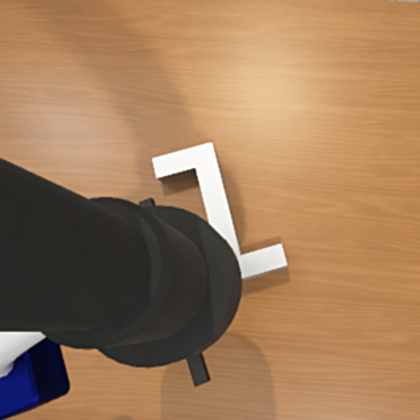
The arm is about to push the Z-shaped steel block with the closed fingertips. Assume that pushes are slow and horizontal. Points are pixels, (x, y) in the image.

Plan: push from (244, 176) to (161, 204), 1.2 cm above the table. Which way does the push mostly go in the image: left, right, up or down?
left

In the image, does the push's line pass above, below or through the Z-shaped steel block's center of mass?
Above it

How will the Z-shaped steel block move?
It slides, and turns counterclockwise by about 40° (seen from above).
